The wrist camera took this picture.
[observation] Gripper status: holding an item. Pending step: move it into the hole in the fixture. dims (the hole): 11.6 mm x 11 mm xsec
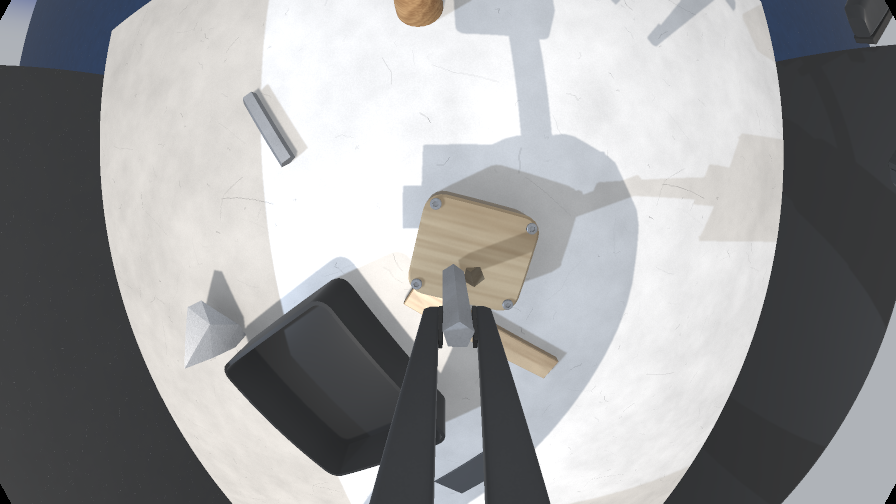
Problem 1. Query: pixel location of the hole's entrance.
[473, 276]
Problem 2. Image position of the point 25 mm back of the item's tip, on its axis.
[454, 296]
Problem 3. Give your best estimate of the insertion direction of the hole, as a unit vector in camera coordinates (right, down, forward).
[0.00, -0.26, 0.97]
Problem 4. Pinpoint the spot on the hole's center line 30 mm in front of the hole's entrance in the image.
[479, 299]
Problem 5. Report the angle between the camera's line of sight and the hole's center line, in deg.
20
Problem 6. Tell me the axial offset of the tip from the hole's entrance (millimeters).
6.7
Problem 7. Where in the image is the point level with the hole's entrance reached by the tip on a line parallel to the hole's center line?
[452, 270]
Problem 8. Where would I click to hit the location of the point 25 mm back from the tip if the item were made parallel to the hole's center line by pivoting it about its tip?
[453, 293]
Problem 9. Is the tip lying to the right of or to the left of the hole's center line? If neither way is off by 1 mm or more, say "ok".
left
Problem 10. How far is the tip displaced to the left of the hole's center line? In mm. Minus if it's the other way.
10.2
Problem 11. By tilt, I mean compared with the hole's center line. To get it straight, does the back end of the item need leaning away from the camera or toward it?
Toward the camera
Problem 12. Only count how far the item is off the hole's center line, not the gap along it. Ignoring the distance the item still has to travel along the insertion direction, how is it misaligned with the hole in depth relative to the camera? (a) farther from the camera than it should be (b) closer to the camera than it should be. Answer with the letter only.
b
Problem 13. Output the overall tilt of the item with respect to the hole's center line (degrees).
3
